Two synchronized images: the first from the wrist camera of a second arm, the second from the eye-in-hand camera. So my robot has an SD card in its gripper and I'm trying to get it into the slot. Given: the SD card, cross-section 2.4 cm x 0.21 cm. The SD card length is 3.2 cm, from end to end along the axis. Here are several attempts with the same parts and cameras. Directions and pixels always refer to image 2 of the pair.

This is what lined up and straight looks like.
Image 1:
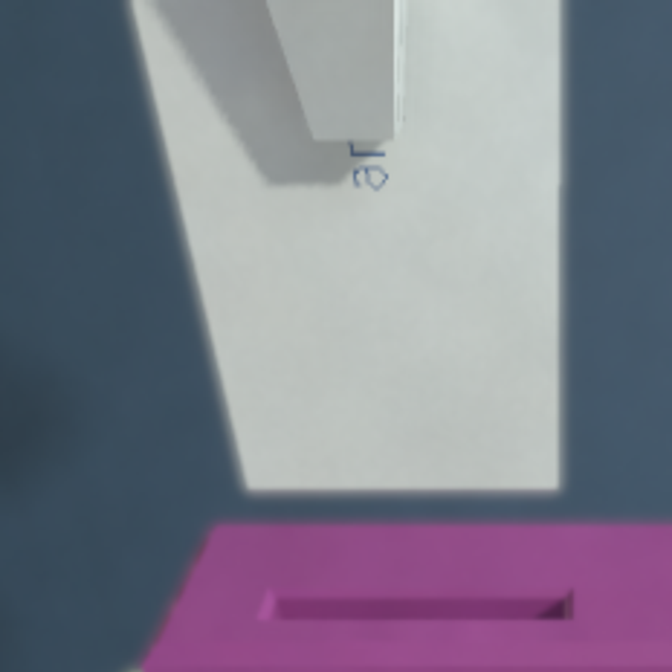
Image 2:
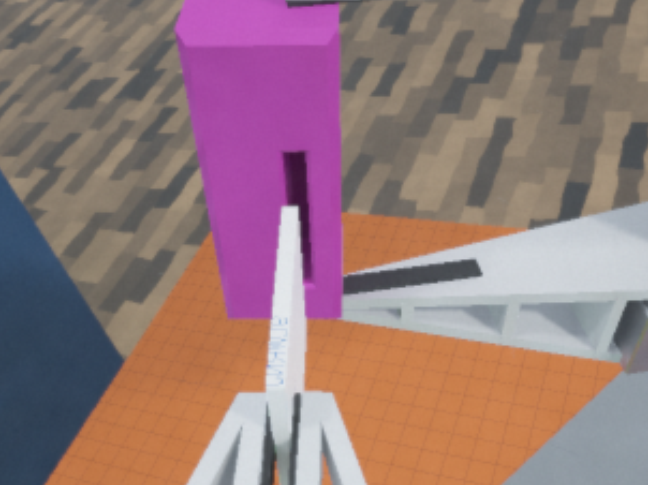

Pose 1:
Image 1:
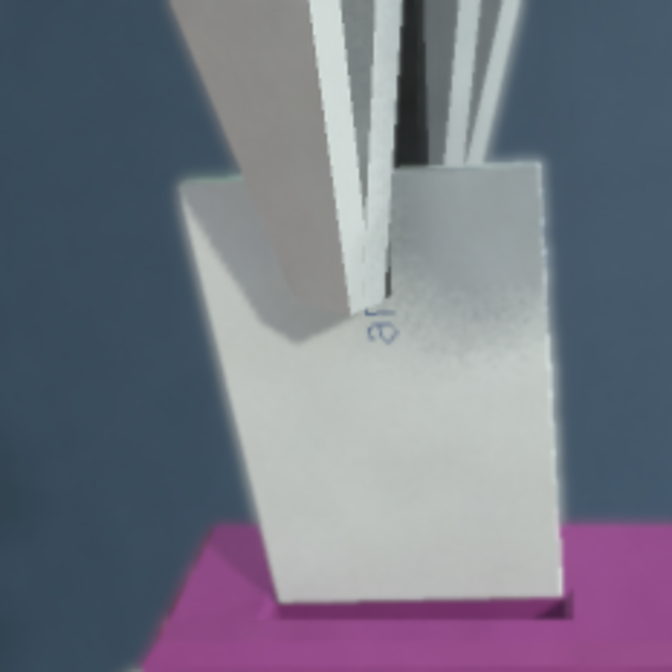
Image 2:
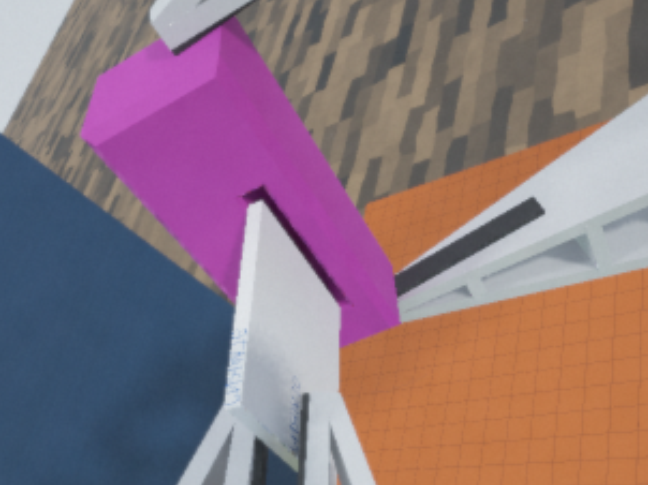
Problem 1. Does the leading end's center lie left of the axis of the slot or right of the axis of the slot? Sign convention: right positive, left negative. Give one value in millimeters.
-0.2
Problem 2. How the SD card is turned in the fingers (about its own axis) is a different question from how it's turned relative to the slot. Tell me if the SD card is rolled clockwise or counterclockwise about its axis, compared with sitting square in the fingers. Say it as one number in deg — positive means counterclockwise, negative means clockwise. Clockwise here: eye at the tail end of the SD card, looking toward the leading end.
25
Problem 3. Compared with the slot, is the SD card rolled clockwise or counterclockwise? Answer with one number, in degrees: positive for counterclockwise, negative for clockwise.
-2
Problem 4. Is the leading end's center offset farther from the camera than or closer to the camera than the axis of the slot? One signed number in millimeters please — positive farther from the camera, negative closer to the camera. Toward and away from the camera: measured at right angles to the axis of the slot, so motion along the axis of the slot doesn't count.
-0.3
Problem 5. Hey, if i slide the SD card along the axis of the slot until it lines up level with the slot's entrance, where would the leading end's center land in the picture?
[298, 255]

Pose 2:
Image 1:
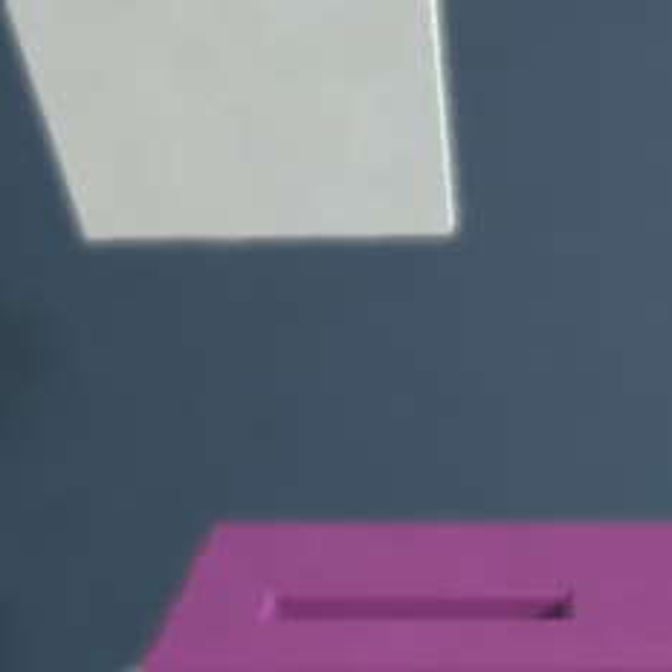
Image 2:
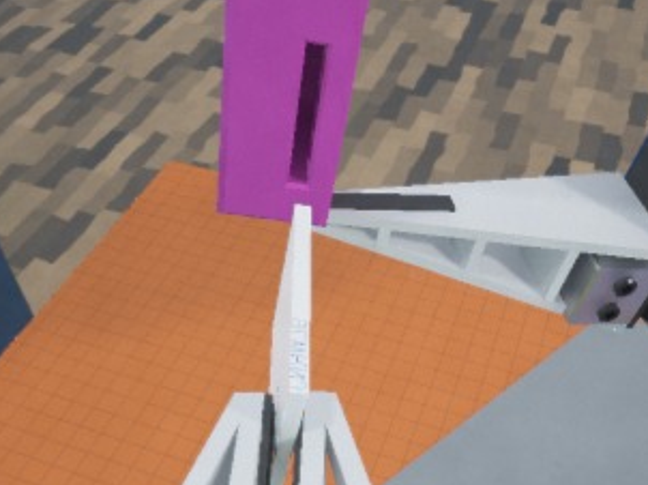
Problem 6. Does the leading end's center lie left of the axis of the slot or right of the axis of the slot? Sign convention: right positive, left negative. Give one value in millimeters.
-0.9
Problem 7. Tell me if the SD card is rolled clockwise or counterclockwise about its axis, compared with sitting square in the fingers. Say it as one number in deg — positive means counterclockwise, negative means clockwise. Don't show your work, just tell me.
-12
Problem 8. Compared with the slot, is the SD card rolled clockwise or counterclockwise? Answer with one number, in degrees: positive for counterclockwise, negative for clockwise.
-2
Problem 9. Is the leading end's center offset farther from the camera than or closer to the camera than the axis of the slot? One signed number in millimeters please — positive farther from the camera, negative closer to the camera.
6.9
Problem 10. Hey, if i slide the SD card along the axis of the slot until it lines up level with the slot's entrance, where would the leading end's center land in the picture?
[298, 157]
